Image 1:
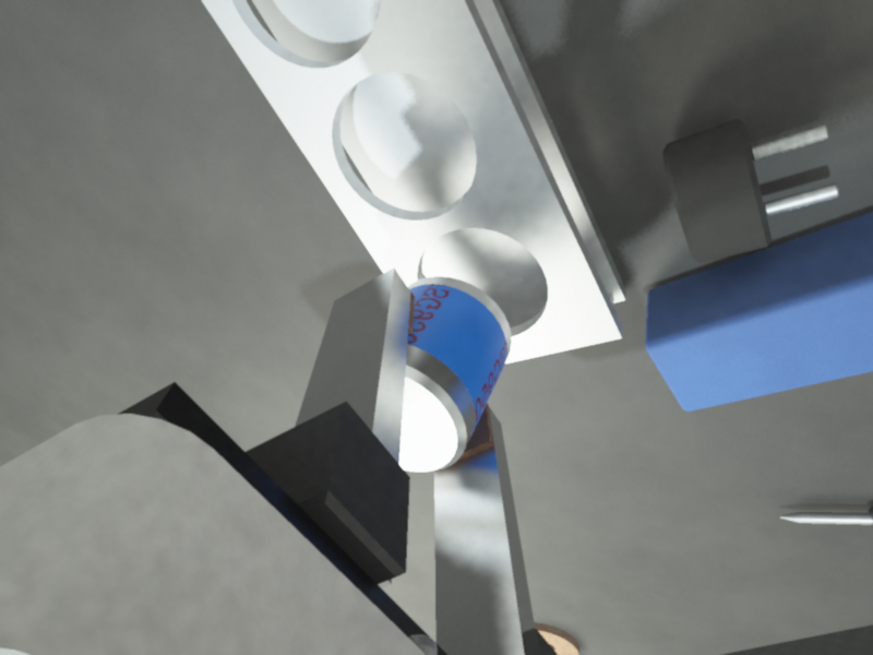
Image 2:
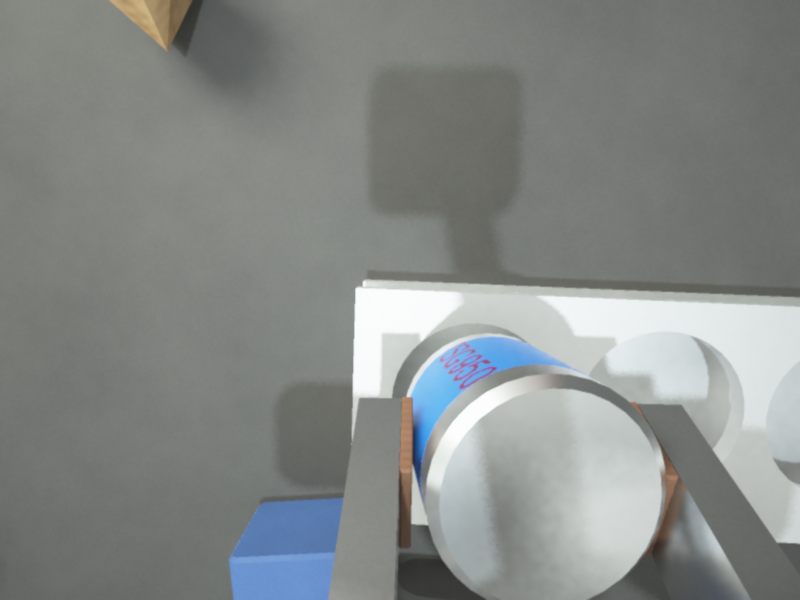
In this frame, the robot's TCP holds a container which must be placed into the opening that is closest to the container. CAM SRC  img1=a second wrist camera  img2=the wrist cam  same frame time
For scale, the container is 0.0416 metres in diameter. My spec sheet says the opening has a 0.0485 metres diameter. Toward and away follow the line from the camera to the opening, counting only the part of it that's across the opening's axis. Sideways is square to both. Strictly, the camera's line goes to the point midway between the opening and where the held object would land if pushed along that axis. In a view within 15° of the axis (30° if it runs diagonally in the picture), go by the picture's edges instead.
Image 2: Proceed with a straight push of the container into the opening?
Not yet. Swing the container's rear end 6° left, pivoting on its leading end. Shift the container 4.3 mm away from the camera. Then guide it straight in.

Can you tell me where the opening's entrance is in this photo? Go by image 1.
(480, 287)

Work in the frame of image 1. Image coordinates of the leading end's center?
(453, 327)

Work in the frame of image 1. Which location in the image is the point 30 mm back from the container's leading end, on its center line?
(418, 383)

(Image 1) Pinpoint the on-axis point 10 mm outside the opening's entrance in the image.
(473, 304)

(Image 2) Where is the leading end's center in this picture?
(484, 413)

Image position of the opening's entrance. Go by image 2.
(473, 403)

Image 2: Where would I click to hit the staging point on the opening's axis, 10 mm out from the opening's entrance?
(477, 415)

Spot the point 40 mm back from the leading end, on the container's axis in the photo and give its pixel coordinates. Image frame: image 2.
(537, 481)

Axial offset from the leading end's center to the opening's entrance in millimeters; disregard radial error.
21.4 mm

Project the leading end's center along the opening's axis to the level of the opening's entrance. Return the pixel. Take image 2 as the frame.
(474, 388)

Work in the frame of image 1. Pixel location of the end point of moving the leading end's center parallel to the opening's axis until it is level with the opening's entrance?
(469, 290)

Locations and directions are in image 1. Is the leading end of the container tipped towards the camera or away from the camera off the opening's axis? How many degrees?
away, 2°

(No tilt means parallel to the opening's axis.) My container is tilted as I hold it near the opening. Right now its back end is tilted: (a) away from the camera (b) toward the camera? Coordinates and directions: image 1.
b
